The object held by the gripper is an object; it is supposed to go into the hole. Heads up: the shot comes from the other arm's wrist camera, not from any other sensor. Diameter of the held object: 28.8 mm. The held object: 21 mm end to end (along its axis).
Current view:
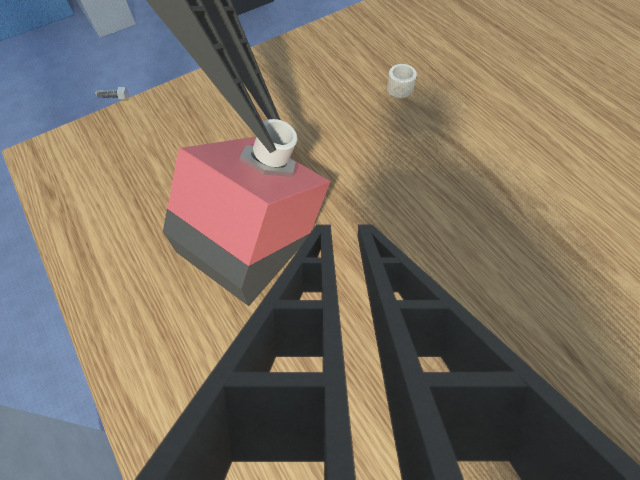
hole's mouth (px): (269,158)
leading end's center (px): (271,151)
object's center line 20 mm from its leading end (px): (278,134)
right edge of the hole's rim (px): (287,164)
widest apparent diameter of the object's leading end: 38 px
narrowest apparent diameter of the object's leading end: 27 px
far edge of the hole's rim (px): (271,152)
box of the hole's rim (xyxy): [250, 150, 287, 167]
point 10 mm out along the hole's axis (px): (272,146)
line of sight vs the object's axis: 44°
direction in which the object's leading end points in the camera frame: [-0.34, 0.49, 0.81]
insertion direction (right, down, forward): [-0.33, 0.81, 0.49]
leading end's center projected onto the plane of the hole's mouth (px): (269,159)
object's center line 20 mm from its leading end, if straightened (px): (279,127)

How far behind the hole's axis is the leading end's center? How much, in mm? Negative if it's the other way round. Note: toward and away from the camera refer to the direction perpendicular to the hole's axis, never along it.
-1.7

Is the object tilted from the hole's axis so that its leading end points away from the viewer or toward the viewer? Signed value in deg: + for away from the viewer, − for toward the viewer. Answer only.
+26

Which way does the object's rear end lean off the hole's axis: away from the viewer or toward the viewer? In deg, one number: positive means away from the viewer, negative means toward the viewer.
-26

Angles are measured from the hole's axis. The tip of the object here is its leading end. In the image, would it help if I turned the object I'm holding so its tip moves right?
Yes

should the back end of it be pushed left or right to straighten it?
left
